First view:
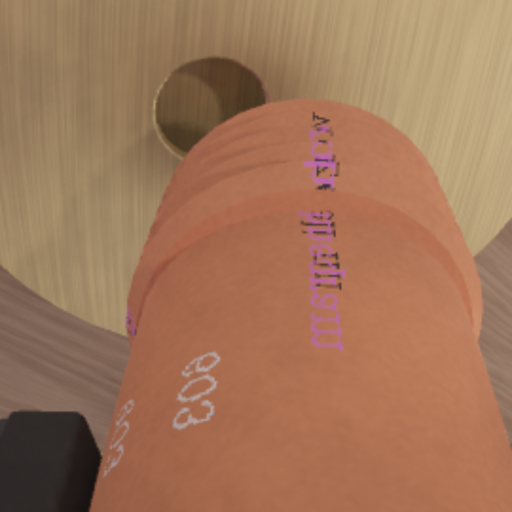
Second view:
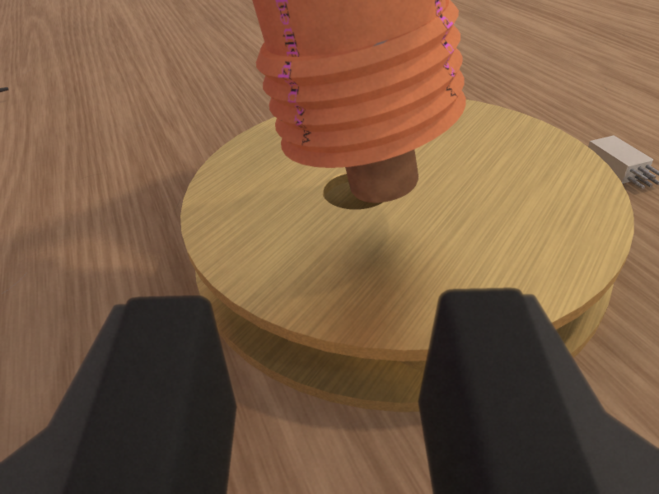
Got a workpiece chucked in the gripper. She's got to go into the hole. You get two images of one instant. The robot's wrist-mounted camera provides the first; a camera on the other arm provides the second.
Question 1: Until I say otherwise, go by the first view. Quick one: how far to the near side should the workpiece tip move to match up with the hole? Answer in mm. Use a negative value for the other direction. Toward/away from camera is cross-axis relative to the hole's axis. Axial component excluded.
16
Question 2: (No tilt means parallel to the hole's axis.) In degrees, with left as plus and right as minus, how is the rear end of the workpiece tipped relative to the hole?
+10°
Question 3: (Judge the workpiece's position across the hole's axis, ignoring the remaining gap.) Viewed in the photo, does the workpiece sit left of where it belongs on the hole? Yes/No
No
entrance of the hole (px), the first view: [211, 112]
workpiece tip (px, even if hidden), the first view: [300, 195]
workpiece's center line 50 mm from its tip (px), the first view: [305, 400]
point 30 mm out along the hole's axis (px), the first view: [223, 175]
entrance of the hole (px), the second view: [356, 189]
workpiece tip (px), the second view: [384, 184]
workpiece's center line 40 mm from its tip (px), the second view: [355, 35]
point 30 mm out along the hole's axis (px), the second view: [354, 98]
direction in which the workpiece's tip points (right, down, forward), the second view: [0.23, 0.79, 0.57]
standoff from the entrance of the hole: 13 mm
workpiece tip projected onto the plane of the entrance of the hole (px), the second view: [384, 222]
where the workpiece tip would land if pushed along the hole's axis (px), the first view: [288, 167]
